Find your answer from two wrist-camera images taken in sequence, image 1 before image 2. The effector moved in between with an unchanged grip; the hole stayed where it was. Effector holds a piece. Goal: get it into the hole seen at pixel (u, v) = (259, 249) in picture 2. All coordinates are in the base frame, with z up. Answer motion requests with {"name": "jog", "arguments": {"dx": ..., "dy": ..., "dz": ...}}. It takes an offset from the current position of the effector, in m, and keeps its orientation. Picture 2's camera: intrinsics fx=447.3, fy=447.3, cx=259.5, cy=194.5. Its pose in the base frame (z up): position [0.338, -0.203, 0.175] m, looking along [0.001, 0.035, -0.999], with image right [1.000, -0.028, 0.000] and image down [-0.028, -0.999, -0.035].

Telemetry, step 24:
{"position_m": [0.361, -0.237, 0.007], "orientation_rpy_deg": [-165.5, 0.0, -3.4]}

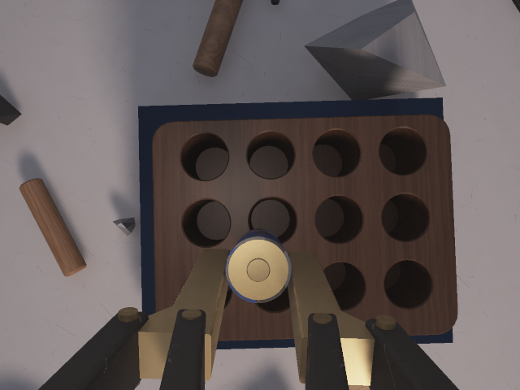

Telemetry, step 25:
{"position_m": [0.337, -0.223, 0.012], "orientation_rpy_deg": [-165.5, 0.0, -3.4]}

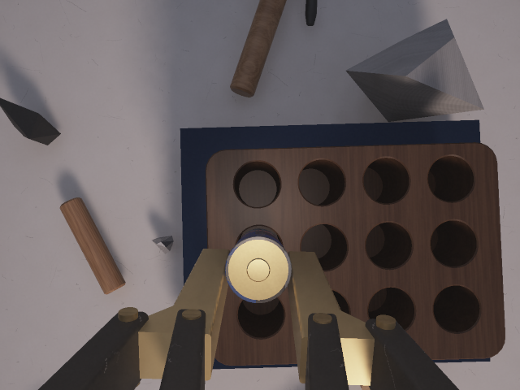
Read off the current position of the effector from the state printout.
[0.337, -0.223, 0.012]

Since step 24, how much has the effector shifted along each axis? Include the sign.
[-0.024, 0.014, 0.005]

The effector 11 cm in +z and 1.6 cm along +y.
{"name": "jog", "arguments": {"dx": 0.000, "dy": 0.016, "dz": 0.110}}

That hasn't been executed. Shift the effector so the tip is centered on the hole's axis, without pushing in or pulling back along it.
{"name": "jog", "arguments": {"dx": 0.000, "dy": 0.000, "dz": 0.000}}
